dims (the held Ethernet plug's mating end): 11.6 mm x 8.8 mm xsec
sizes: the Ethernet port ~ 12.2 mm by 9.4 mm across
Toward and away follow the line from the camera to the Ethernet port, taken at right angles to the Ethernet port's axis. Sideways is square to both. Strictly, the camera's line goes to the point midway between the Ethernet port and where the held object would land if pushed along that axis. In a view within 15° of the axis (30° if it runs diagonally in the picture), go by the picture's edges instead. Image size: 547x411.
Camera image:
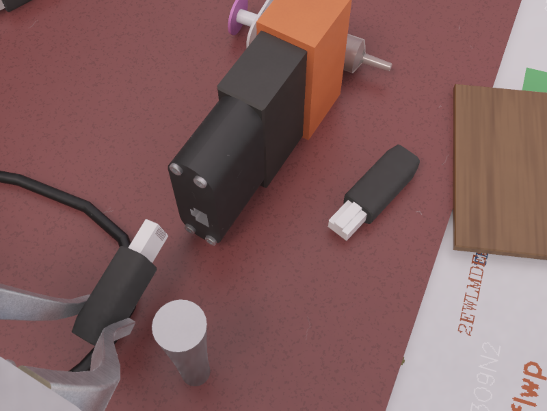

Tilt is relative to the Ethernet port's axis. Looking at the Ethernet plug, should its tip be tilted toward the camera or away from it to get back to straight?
away
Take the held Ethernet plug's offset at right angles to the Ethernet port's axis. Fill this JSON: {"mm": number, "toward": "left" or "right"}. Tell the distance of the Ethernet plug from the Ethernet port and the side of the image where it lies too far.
{"mm": 13.0, "toward": "left"}
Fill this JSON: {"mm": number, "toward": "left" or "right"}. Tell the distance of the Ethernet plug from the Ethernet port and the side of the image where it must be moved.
{"mm": 13.0, "toward": "right"}
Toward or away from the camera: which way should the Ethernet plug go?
Away from the camera
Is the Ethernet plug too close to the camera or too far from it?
Too close
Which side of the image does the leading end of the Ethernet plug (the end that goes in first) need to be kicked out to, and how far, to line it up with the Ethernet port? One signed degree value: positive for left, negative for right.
-6°
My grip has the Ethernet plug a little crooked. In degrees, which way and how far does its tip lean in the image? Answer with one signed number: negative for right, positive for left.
6°
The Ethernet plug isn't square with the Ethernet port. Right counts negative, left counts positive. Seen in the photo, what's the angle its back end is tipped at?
-6°
